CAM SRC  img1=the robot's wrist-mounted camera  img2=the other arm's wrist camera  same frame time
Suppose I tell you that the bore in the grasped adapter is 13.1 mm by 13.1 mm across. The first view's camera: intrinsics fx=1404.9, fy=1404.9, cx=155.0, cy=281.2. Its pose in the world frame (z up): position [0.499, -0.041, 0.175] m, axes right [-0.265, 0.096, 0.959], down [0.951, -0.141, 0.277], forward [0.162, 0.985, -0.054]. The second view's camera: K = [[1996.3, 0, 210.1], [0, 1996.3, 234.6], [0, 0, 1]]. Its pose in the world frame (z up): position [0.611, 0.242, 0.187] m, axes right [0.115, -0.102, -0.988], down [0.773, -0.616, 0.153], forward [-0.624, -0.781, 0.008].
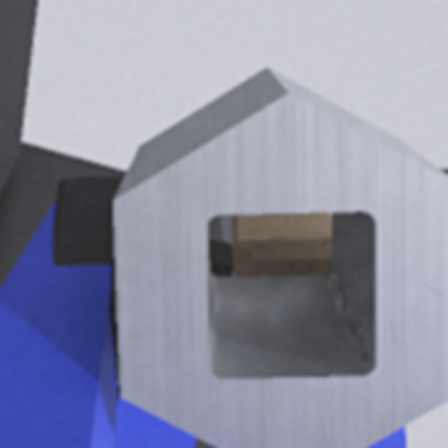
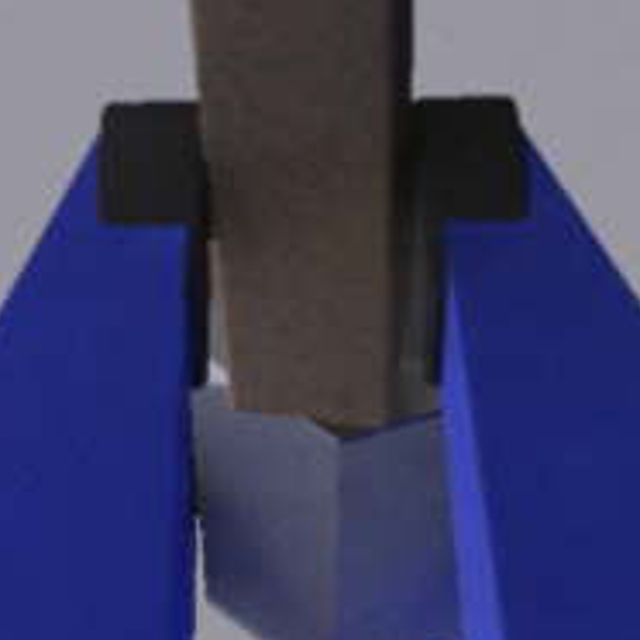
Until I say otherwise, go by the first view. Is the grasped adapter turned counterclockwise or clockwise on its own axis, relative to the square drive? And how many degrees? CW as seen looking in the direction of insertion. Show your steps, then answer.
Across its leading end, its midline runs from (141, 219) to (398, 212)
Matched to the square drive, that would run from (141, 219) to (398, 212)
So it's rolled about 0°
So: 0 degrees

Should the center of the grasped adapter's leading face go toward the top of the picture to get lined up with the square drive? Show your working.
Leading end at (269, 215), square drive at (292, 299)
Gap along the axis ≈ 1.7 mm
Pushed straight on, it lands at (269, 214)
Its miss has a component of 84.8 px toward the top of the picture
Scale that way ≈ 9.19 px/mm
Offset = 84.8 / 9.19 = 9.2 mm
So: no

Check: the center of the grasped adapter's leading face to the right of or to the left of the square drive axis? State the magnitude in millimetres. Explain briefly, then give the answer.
Leading end at (269, 215), square drive at (292, 299)
Gap along the axis ≈ 1.7 mm
Pushed straight on, it lands at (269, 214)
Its miss has a component of 24.4 px left
Scale that way ≈ 9.31 px/mm
Offset = 24.4 / 9.31 = 2.6 mm
So: left, 2.6 mm

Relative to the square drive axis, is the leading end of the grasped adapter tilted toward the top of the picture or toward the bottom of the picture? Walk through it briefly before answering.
Leading end at (269, 215)
30 mm back along its center line: (284, 269)
If it were straight, that would be at (276, 252)
The difference has a component of 16.8 px toward the bottom of the picture
At about 11.64 px/mm, that's 16.8 / 11.64 = 1.4 mm
Its back end leans asin(1.4 / 30) = 3° that way, so its leading end points toward the top of the picture
So: up

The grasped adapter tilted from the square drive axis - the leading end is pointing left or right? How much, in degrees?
left, 1 degree

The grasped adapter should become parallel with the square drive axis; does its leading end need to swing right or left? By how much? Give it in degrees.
right, 1 degree

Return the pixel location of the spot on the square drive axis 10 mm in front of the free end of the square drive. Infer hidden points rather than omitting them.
(296, 315)

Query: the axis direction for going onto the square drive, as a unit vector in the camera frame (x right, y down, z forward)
[0.06, -0.15, 0.99]

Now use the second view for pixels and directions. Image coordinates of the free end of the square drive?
(320, 366)

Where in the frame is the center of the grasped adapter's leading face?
(365, 290)

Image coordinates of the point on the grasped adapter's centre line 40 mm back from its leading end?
(355, 549)

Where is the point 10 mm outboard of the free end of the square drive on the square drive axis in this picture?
(323, 434)

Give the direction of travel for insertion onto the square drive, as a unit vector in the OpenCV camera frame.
[-0.06, -0.62, -0.78]

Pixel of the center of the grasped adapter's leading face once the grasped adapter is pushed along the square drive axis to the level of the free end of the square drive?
(365, 278)

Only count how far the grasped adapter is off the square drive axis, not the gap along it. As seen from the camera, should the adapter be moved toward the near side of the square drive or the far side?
near

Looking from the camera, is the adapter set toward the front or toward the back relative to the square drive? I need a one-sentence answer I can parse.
It is set toward the back.
